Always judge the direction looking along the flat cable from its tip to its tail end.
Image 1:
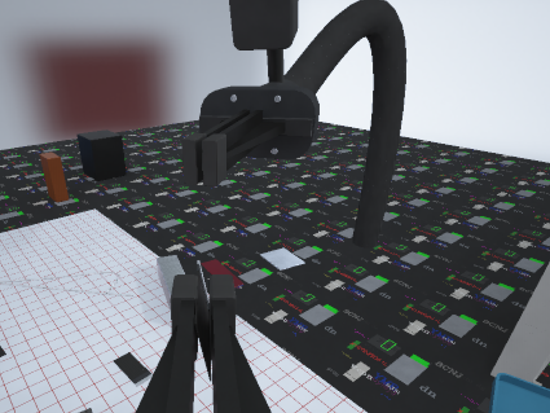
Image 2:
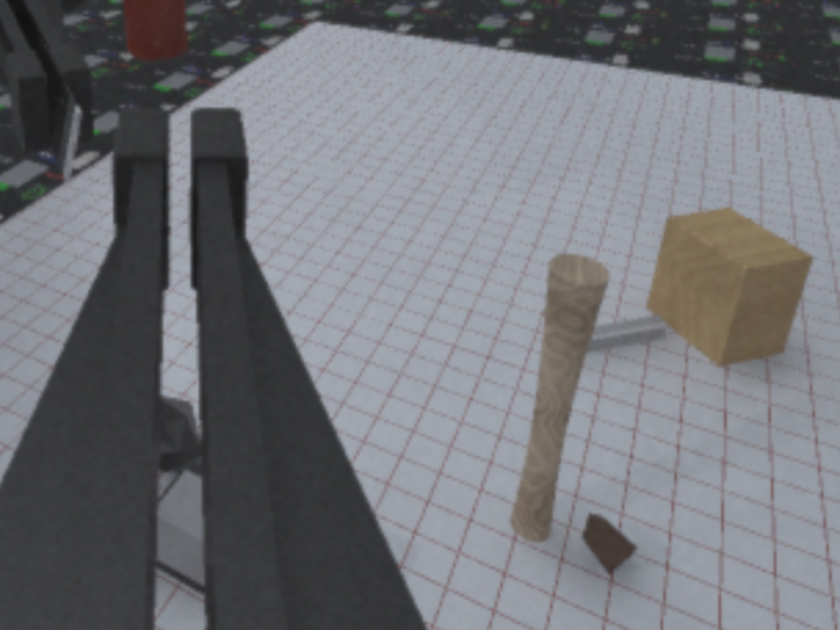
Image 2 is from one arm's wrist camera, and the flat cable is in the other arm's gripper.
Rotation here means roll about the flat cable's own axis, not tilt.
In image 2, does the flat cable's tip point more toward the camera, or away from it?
toward
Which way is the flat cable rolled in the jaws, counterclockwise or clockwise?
clockwise
